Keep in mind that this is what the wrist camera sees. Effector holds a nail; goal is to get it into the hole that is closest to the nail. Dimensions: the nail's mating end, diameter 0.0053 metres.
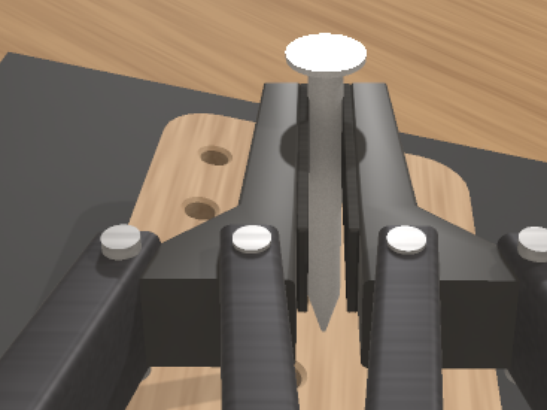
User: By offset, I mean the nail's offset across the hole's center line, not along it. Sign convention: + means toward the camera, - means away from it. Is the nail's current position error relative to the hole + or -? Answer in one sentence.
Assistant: The error is -.
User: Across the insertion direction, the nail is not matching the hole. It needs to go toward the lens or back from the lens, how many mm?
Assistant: Toward the lens, 3 mm.
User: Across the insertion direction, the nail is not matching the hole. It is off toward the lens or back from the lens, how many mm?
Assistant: Back from the lens, 3 mm.
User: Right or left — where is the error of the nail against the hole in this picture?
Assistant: Right
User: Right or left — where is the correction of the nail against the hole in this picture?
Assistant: Left
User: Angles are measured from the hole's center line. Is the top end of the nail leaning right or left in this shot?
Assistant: Left.
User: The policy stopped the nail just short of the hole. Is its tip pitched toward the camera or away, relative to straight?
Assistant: Its tip is pitched away from the camera.
